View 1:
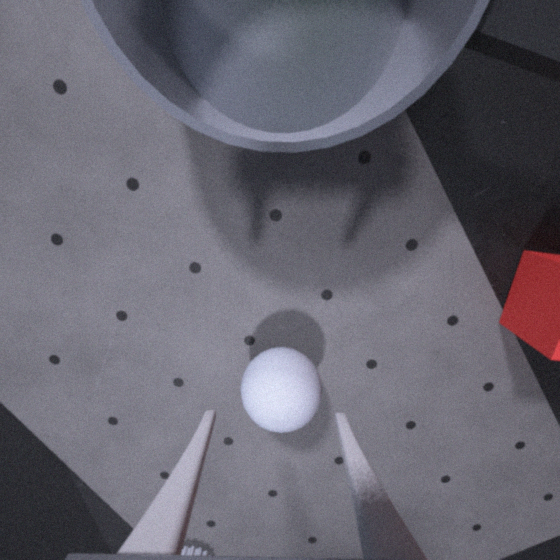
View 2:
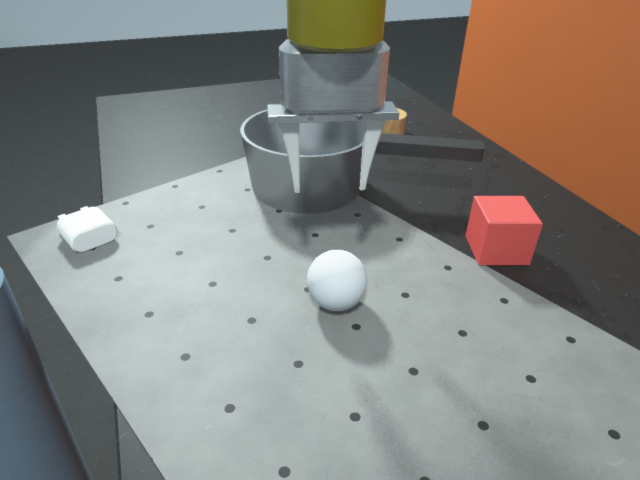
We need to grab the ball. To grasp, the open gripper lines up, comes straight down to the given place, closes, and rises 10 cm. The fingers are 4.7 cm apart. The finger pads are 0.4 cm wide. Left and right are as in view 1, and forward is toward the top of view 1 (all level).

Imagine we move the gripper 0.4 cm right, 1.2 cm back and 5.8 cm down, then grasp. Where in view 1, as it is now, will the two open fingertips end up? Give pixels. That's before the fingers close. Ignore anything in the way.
(242, 362) and (325, 364)

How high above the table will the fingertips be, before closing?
2.9 cm

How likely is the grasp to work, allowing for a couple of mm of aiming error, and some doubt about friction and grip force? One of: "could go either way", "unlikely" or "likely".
unlikely
